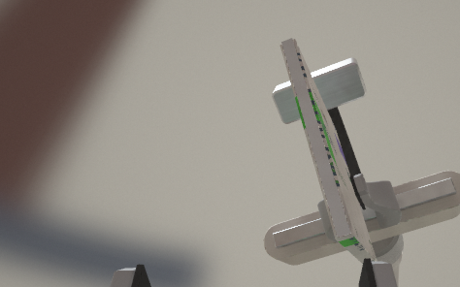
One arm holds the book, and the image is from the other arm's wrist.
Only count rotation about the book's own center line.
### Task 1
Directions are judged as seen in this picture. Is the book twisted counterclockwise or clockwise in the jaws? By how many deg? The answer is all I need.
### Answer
0 degrees
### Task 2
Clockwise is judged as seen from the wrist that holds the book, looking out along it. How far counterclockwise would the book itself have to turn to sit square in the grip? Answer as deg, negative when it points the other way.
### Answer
0
